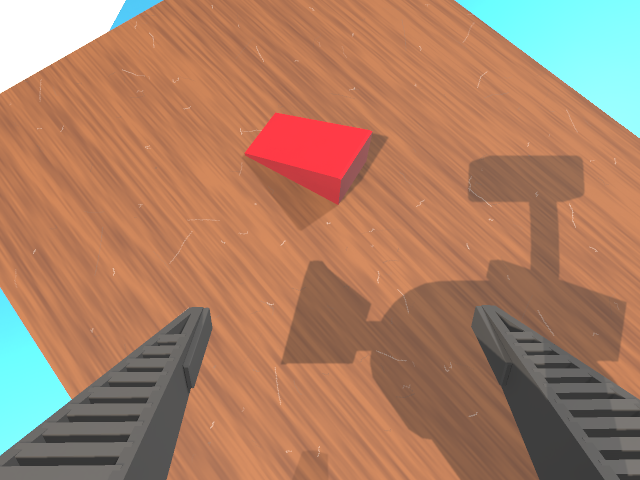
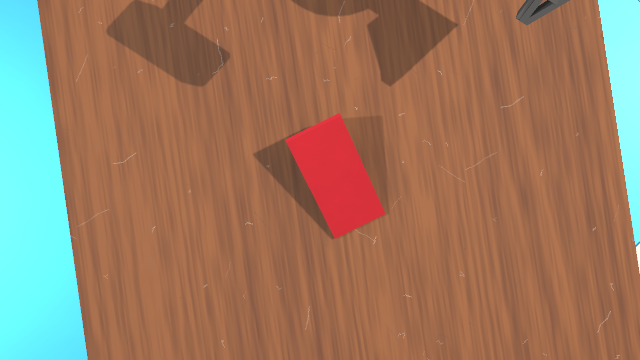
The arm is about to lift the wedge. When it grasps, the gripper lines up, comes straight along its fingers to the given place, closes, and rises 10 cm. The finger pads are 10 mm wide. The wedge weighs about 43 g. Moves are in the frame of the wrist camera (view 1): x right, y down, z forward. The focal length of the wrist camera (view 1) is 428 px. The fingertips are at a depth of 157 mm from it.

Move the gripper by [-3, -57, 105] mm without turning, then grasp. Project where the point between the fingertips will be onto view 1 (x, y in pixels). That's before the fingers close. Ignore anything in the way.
[328, 192]

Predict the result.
A finger catches its edge, and pushes it aside.
